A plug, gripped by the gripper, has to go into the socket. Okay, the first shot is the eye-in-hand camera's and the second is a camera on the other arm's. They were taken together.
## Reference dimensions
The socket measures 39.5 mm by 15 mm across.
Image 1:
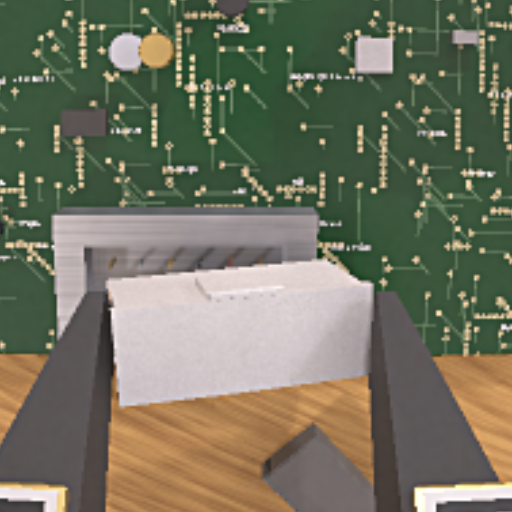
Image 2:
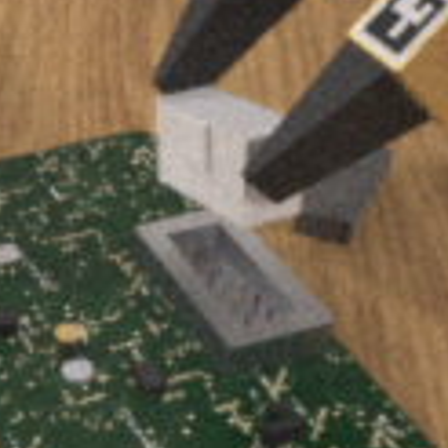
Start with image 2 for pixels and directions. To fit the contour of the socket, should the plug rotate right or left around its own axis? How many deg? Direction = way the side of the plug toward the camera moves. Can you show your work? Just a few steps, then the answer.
Across its leading end, its midline runs from [198, 203] to [251, 189]
Matched to the socket, that would run from [197, 202] to [252, 189]
So it's rolled about 2° right
So: Left, 2°

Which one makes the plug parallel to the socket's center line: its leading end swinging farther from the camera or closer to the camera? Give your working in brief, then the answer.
If it were straight, the plug would be seen about 57° from end-on
It's seen about 69° from end-on
Its rear end leans 69 - 57 = 12° farther from the camera, so its leading end points closer to the camera
So: Farther

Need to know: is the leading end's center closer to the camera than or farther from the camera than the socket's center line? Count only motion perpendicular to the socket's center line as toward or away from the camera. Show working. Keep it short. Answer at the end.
Image 2: leading end at [225, 196], socket at [229, 271]
Image 1: leading end at [220, 309], socket at [184, 283]
Let g be the gap along the axis, d the offset away from image 2's camera, and s the offset to the right in image 2
s ≈ -4.0 mm
In image 2 it looks 17.3 mm out along the axis: 0.81 g + 0.59 d + 0.01 s = 17.3
In image 1 it looks 7.4 mm across the axis (right is positive): 0.95 d - 0.31 s = 7.4
Solving: g = 16.7 mm, d = 6.5 mm
So: Farther

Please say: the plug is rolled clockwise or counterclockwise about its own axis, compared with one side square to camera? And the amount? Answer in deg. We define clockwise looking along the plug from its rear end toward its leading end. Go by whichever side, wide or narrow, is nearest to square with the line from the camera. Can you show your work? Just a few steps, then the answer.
Across its leading end, its midline runs from [198, 203] to [251, 189]
Square to the camera, that would run from [194, 197] to [256, 194]
So it's rolled about 32° counterclockwise
So: Counterclockwise, 32°

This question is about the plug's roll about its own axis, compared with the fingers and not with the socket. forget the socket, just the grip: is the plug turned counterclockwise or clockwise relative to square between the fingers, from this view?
counterclockwise

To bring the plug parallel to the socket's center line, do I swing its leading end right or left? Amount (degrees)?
Left, 8°

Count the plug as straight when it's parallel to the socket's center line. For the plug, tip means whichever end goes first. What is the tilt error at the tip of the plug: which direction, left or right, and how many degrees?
Right, 8°
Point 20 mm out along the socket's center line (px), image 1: [176, 313]
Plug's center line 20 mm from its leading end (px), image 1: [248, 344]
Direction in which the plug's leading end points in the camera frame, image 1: [-0.24, -0.21, 0.95]
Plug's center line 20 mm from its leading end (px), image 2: [226, 112]
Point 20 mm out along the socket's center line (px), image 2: [241, 201]
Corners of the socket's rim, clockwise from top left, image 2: [166, 234], [219, 221], [299, 311], [241, 326]
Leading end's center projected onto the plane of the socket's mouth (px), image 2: [216, 253]
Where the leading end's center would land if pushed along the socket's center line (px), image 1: [223, 284]
